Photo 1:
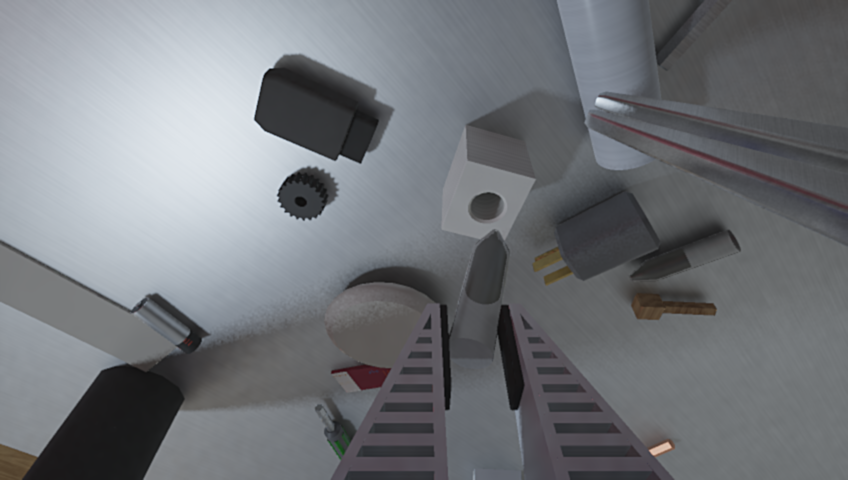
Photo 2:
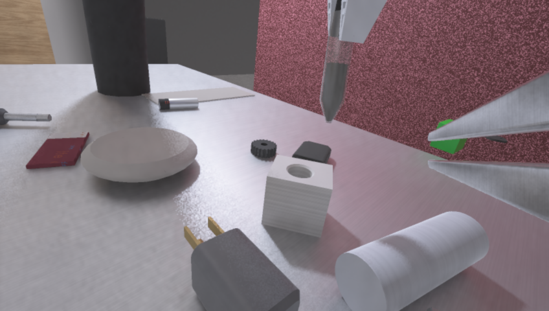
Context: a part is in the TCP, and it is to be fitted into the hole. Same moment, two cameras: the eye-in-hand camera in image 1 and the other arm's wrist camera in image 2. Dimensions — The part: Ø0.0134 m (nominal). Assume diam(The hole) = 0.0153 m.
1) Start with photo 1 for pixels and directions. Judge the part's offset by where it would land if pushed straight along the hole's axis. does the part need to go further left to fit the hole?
yes
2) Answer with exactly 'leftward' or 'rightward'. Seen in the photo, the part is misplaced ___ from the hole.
rightward
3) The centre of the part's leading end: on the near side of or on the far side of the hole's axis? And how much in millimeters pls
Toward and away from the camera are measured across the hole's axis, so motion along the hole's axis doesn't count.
11.0 mm to the near side
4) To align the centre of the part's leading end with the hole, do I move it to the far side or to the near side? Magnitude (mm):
11.0 mm to the far side
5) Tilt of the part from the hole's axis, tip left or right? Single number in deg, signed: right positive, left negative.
+12
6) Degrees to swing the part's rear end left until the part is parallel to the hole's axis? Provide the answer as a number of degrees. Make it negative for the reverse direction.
-12
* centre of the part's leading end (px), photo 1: (495, 232)
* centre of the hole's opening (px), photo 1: (487, 207)
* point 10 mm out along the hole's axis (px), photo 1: (488, 221)
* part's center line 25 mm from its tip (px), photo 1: (485, 278)
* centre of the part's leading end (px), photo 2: (328, 122)
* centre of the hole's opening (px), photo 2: (300, 170)
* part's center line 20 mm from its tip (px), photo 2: (333, 86)
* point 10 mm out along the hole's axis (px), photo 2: (302, 156)
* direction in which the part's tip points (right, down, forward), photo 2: [-0.09, 0.96, 0.25]
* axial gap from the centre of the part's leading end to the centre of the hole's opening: 32.4 mm
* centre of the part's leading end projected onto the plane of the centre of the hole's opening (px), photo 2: (318, 171)
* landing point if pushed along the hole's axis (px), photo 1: (489, 186)
